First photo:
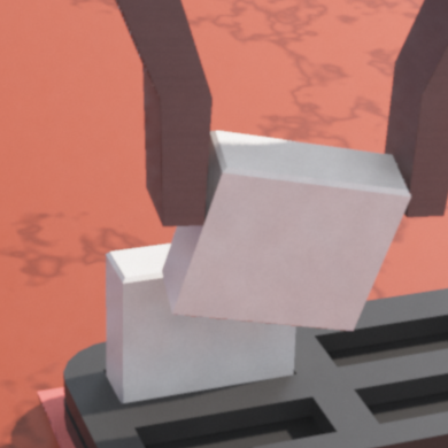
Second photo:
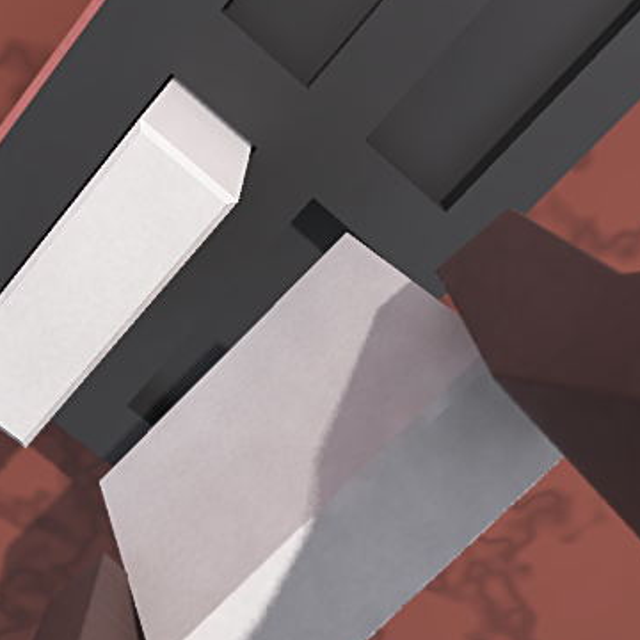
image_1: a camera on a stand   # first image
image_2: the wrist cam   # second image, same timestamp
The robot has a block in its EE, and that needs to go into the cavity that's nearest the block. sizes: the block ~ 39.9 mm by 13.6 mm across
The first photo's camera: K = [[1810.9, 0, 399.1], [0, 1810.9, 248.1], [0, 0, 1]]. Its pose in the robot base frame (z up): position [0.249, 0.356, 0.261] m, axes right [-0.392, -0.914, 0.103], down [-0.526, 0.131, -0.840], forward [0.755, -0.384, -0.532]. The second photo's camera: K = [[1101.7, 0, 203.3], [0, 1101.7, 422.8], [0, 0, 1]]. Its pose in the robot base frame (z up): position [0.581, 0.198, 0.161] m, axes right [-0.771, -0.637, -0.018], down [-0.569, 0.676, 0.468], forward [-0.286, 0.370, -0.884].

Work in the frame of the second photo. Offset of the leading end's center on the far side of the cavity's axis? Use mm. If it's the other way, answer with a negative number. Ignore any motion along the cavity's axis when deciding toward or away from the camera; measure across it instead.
-4
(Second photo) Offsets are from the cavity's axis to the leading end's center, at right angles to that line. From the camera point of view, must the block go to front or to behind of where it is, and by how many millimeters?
To behind, 4 mm
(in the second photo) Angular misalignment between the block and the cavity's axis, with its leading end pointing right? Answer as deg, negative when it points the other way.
-17
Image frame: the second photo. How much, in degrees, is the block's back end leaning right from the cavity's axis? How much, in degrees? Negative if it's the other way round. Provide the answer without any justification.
17
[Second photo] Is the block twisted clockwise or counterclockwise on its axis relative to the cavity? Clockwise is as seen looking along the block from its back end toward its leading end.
clockwise
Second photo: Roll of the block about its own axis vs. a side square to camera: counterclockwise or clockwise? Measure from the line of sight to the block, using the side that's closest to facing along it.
counterclockwise
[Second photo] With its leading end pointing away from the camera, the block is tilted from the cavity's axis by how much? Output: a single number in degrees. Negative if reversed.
2
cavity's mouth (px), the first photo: (236, 429)
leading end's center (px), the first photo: (256, 304)
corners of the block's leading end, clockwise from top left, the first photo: (164, 276), (334, 294), (347, 330), (174, 314)
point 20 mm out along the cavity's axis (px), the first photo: (238, 350)
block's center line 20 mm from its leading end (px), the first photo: (285, 230)
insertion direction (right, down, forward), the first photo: [-0.07, 0.88, 0.46]
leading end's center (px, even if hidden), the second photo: (257, 393)
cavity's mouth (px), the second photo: (254, 339)
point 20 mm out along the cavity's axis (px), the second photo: (247, 394)
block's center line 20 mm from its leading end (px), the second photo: (309, 468)
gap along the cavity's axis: 30 mm
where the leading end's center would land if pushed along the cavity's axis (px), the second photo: (266, 310)
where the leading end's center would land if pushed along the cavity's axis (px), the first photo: (252, 422)
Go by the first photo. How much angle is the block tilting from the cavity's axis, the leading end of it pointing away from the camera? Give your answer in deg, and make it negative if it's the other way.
8
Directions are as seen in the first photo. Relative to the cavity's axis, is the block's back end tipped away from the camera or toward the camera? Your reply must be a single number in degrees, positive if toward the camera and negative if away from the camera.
8
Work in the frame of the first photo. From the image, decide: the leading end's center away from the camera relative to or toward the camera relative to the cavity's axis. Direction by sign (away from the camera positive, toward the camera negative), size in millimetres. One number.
3
